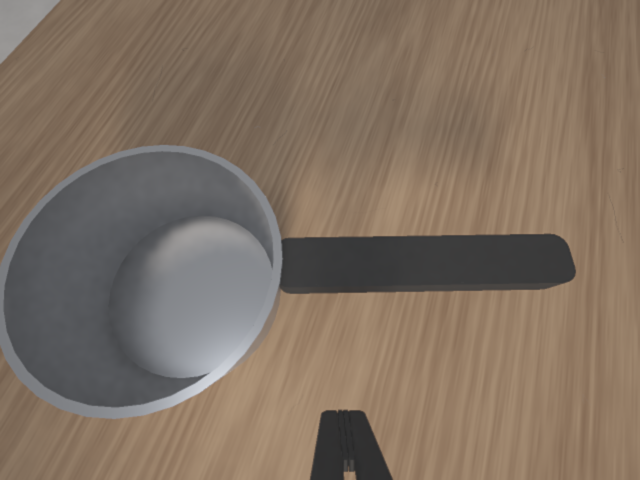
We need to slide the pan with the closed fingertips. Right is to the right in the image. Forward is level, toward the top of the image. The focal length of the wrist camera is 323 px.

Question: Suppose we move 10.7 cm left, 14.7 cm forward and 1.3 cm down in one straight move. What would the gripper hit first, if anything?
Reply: The pan
